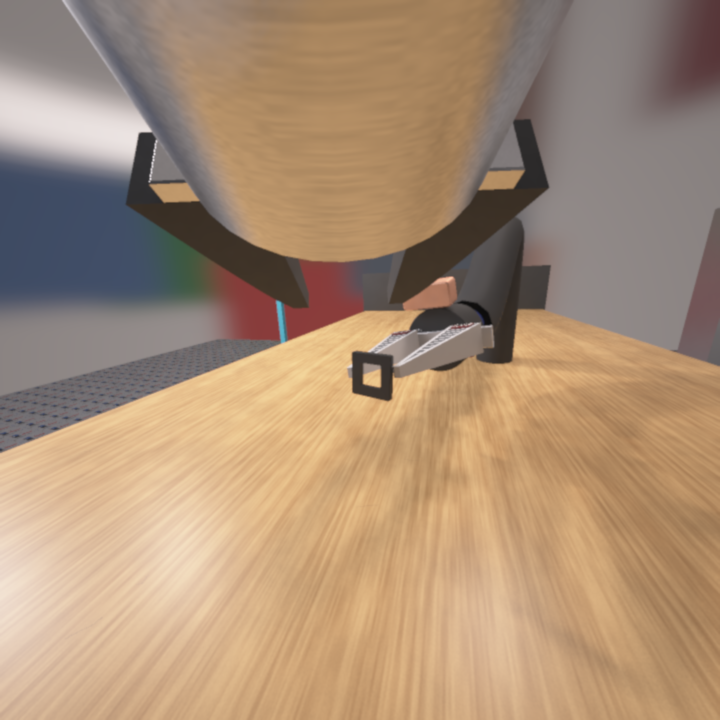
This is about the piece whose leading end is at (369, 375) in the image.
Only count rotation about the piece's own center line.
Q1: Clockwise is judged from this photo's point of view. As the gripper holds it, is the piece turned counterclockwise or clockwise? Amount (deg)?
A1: 9° clockwise
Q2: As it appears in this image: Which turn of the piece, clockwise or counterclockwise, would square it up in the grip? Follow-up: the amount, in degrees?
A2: 9° counterclockwise
